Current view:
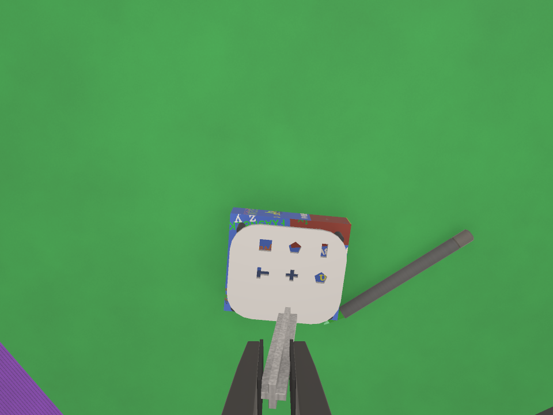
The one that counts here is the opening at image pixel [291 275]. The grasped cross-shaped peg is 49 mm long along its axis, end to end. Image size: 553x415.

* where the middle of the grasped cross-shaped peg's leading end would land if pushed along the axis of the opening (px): (283, 245)
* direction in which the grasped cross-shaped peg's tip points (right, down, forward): [0.12, -0.15, 0.98]
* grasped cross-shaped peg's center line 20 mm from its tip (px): (282, 341)

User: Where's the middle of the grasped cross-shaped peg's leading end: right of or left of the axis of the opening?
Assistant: left

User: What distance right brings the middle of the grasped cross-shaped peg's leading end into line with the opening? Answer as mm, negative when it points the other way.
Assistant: 3.5

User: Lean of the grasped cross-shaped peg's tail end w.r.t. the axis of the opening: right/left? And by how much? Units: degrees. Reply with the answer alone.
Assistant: 6° left
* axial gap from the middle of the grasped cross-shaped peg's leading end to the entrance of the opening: 85.0 mm
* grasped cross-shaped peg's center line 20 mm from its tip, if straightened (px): (289, 345)

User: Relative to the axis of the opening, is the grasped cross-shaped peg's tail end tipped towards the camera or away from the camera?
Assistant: towards

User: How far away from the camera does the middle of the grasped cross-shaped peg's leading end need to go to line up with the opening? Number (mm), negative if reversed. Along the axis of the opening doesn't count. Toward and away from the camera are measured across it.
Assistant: 20.8
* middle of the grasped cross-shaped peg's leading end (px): (287, 315)
